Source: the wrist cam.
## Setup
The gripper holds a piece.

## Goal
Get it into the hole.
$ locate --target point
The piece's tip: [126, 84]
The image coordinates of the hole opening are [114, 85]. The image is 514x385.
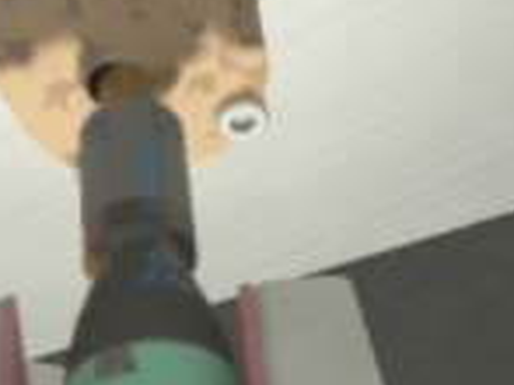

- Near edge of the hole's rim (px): [113, 62]
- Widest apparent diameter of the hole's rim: 60 px
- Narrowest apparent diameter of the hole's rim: 45 px
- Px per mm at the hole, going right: 9.0
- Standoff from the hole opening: 0.1 mm
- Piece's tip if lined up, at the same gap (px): [114, 86]
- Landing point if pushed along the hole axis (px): [126, 83]
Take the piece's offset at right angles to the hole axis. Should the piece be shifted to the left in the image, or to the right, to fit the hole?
It should be shifted to the left.
